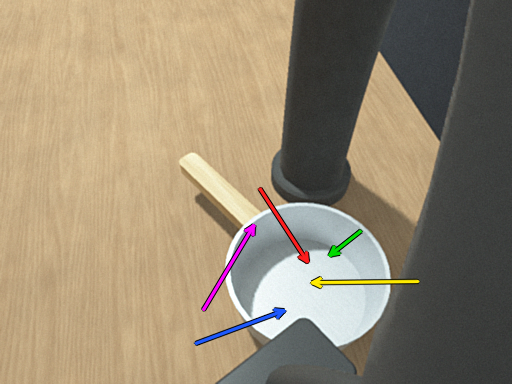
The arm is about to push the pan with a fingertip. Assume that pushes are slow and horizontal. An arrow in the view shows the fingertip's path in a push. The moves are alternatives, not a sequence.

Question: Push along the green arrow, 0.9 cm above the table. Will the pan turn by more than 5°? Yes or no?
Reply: No

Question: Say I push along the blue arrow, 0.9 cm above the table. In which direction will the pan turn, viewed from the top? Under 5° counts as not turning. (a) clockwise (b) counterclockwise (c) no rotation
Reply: b
